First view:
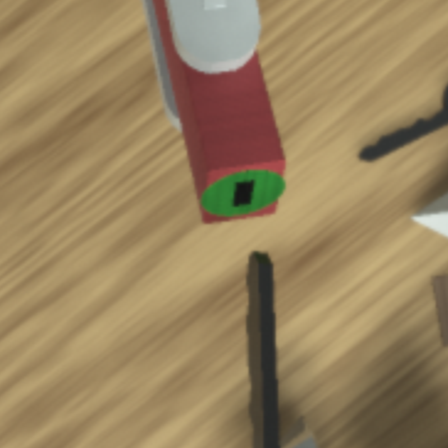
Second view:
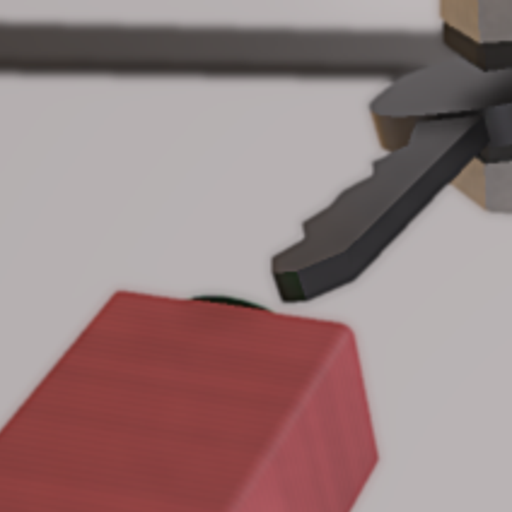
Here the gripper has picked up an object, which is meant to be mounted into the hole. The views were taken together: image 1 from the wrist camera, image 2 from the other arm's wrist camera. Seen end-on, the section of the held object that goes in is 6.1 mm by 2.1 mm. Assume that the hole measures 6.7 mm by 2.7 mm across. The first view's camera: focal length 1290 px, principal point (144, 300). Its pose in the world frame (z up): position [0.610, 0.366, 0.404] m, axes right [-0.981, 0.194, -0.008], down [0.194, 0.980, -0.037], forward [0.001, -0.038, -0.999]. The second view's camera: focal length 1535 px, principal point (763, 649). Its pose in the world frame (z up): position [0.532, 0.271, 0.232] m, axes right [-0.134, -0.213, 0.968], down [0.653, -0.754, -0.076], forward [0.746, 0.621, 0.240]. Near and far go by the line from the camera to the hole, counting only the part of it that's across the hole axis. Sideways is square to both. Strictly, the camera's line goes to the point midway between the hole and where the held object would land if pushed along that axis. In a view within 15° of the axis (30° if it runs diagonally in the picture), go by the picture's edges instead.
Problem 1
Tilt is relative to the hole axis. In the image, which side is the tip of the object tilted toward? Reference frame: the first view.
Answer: Right

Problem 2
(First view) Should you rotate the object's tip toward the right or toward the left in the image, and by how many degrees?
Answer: Toward the left, 11°

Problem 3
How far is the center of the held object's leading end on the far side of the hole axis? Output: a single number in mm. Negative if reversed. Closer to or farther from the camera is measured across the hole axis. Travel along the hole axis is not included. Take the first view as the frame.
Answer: 1.3

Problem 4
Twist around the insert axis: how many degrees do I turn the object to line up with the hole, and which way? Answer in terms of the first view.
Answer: 13°, counterclockwise

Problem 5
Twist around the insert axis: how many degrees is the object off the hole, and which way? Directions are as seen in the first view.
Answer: 13°, clockwise
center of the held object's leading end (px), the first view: (258, 254)
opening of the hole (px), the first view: (243, 193)
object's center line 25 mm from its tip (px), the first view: (263, 426)
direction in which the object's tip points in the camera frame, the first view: [0.01, -0.90, 0.43]
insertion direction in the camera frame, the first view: [-0.18, -0.89, 0.43]
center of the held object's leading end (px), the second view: (289, 288)
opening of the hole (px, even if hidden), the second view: (250, 380)
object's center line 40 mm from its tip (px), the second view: (485, 99)
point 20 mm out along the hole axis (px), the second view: (369, 204)
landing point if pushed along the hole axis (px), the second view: (228, 374)
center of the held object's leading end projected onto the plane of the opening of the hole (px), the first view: (244, 197)
